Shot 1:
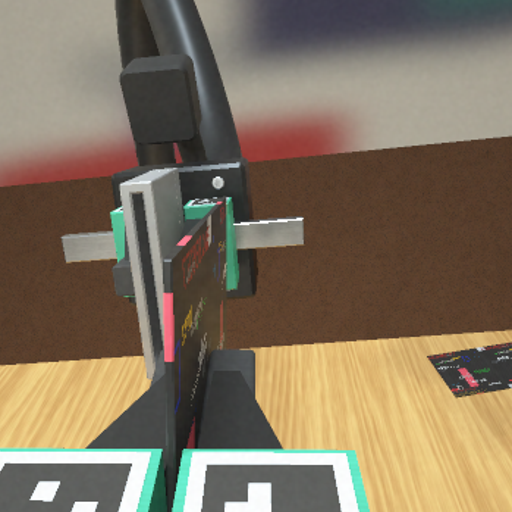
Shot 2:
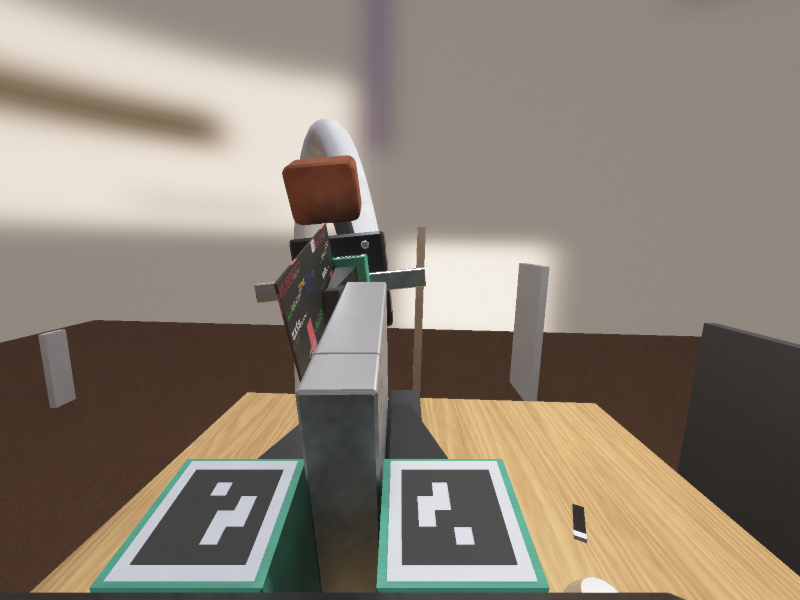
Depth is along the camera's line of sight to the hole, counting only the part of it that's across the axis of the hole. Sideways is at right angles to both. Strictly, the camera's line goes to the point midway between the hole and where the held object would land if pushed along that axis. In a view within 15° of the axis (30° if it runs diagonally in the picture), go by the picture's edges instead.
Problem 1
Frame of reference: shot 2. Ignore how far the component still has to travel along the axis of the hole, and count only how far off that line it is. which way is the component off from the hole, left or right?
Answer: left
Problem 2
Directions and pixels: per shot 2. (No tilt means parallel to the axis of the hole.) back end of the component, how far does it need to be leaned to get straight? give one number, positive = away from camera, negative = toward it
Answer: +4°
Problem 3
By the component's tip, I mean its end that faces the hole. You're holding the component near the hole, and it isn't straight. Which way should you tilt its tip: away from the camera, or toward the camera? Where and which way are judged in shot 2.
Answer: toward
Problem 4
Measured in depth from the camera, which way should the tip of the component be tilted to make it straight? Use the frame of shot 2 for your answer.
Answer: Toward the camera
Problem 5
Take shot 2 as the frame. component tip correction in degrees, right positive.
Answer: -3
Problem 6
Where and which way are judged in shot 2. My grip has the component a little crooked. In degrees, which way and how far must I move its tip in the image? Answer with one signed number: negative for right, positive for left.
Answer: 3°
